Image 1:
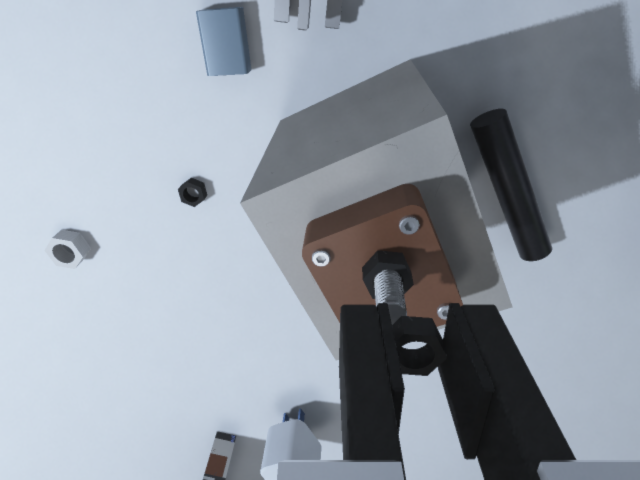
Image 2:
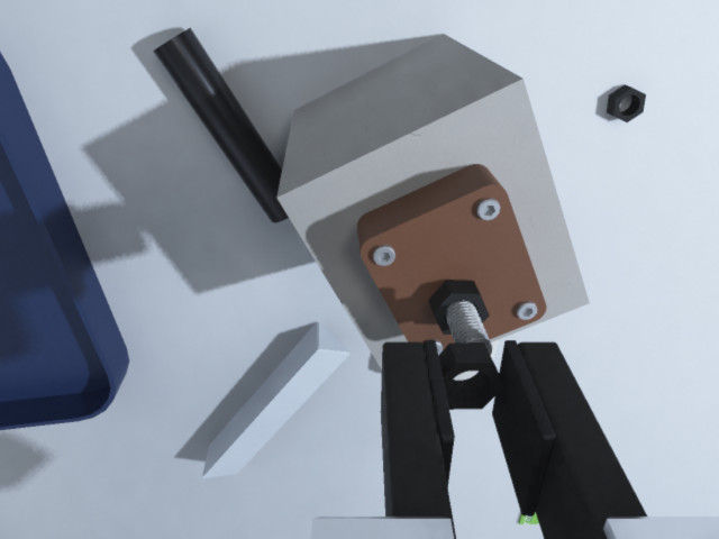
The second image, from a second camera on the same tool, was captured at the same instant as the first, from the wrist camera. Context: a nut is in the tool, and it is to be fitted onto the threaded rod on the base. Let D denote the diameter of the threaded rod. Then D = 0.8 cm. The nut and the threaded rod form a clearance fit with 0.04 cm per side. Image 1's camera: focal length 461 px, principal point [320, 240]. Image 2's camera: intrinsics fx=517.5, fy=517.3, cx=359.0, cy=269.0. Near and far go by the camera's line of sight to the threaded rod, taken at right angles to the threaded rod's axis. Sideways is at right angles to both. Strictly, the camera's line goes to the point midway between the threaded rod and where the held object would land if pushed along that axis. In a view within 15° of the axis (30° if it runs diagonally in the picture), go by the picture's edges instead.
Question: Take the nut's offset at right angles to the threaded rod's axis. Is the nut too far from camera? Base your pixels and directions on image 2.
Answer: No

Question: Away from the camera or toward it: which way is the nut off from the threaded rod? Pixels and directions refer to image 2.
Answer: toward

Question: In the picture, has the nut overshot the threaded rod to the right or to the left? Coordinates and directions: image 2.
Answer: It has overshot to the left.
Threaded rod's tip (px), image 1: [391, 315]
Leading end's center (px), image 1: [412, 336]
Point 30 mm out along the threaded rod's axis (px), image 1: [402, 410]
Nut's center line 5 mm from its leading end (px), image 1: [415, 350]
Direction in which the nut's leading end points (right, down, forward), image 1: [0.06, -0.50, 0.86]
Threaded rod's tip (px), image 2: [476, 352]
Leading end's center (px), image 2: [462, 365]
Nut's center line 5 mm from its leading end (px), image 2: [467, 380]
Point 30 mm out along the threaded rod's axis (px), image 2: [518, 459]
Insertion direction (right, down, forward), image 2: [-0.06, -0.51, 0.86]
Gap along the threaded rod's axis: 6 mm
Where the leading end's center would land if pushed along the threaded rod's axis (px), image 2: [456, 347]
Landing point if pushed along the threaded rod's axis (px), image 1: [410, 320]
